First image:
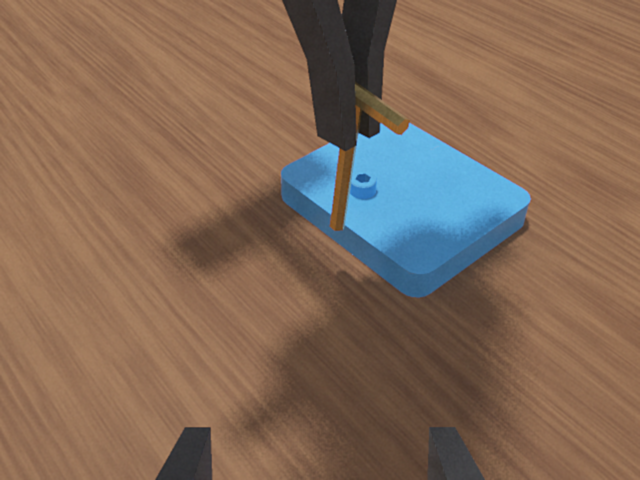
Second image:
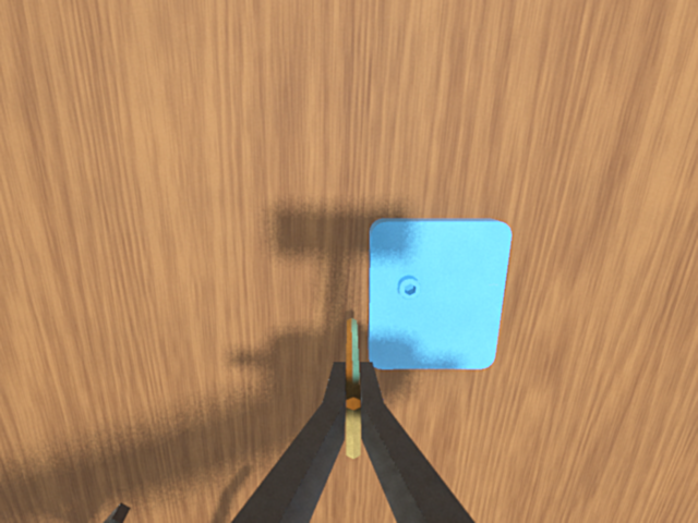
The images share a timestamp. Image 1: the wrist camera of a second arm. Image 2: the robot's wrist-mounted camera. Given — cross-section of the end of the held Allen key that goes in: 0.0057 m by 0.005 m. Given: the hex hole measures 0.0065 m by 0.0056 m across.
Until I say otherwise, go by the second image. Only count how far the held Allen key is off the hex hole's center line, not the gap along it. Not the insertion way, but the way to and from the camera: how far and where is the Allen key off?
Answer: 10 mm too far from the camera

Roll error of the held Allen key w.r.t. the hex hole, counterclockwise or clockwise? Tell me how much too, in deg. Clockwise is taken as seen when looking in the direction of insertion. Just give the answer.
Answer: 0°

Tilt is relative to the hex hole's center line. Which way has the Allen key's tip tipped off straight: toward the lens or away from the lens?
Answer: Toward the lens, by 6°.

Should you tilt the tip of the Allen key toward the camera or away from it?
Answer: away

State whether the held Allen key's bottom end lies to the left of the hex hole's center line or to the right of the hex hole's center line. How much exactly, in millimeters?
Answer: left, 32 mm
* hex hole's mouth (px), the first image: (363, 178)
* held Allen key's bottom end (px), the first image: (337, 226)
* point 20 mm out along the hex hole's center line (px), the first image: (365, 135)
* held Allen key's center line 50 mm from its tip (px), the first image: (352, 112)
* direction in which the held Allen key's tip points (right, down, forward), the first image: [-0.07, 0.68, 0.73]
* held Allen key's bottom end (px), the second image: (351, 322)
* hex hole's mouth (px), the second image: (410, 289)
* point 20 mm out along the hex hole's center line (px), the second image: (417, 305)
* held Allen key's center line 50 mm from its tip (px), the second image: (353, 394)
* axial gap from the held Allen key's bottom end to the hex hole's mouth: 3 mm
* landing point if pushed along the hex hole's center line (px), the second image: (351, 320)
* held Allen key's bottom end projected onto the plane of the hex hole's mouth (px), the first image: (337, 232)

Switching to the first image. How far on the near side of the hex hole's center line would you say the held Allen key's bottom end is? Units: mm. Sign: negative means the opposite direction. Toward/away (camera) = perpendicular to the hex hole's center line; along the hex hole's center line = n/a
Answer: +32

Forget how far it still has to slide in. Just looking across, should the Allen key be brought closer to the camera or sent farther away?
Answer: farther away

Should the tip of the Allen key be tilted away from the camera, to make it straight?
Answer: No
